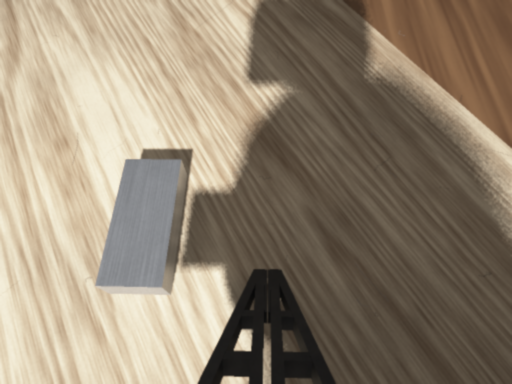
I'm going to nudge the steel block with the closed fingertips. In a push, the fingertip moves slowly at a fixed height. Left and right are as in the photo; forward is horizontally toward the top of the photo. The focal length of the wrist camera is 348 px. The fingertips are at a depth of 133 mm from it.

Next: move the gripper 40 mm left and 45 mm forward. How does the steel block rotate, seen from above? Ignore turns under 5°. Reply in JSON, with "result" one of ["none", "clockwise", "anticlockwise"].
{"result": "anticlockwise"}

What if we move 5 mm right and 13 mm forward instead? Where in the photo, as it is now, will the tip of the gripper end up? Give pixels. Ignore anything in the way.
(279, 242)

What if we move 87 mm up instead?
(268, 136)
